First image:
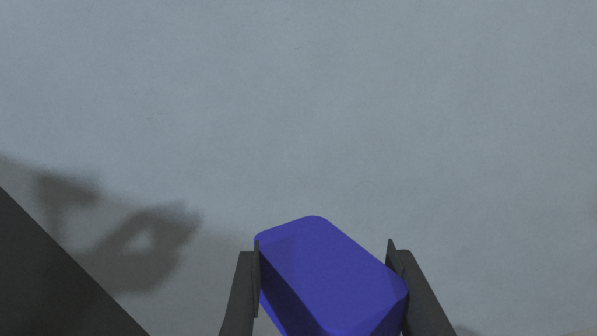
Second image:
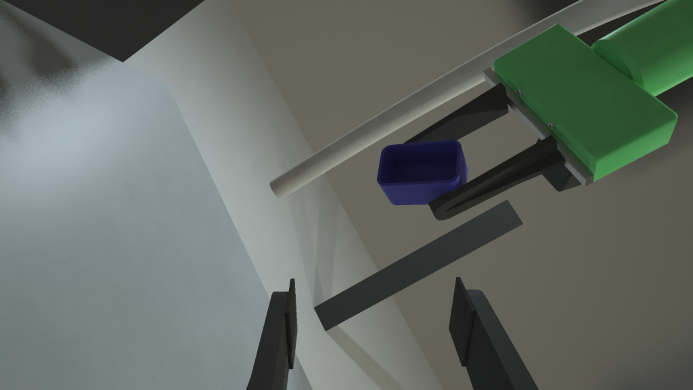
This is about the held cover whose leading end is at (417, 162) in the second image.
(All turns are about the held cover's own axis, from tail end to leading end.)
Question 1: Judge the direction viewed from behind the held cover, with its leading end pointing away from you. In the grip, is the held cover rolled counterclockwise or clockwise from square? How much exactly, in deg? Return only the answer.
31° counterclockwise
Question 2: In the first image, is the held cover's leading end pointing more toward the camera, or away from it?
away
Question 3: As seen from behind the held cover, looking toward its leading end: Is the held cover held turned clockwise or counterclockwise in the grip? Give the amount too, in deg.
31° counterclockwise
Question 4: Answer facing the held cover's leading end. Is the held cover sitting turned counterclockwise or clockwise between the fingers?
clockwise
